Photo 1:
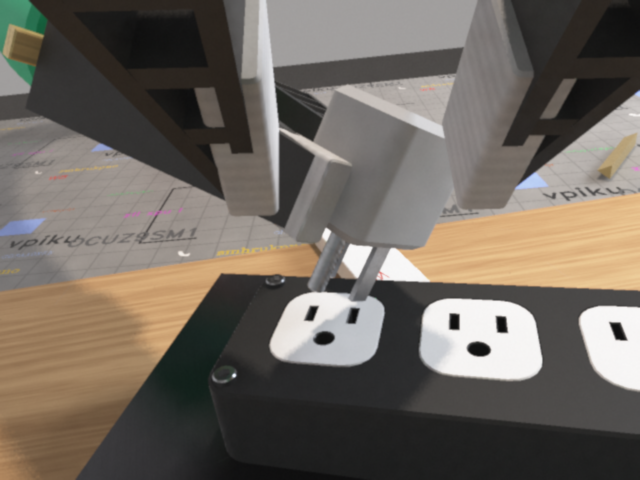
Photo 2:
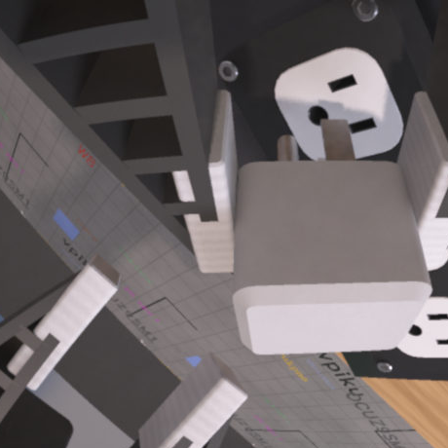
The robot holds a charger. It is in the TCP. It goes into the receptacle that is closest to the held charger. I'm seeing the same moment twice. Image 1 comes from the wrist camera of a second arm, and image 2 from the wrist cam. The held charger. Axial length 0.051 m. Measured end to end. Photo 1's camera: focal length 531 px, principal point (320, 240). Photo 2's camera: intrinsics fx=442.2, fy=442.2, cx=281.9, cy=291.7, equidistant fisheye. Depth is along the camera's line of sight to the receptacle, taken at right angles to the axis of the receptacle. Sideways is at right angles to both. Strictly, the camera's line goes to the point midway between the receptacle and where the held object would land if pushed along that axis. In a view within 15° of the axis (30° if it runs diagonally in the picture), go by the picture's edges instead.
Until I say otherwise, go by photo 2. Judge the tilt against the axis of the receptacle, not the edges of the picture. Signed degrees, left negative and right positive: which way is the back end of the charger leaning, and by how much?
+30°

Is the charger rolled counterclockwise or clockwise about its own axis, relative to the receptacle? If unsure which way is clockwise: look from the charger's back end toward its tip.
clockwise

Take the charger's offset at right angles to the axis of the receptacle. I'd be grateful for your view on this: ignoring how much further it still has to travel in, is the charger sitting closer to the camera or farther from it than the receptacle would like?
farther

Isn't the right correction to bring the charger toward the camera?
Yes
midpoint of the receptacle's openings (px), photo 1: (328, 325)
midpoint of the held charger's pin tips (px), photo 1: (329, 289)
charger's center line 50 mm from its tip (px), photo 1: (408, 116)
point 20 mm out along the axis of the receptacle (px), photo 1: (321, 266)
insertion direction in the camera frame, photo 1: [0.10, 0.87, 0.48]
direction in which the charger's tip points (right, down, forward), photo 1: [-0.39, 0.88, 0.27]
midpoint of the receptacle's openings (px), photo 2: (336, 110)
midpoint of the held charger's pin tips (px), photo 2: (311, 140)
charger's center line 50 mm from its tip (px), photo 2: (330, 325)
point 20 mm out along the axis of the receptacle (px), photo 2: (305, 140)
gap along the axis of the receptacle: 14.4 mm
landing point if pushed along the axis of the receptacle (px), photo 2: (332, 119)
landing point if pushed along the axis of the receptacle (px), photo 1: (333, 330)
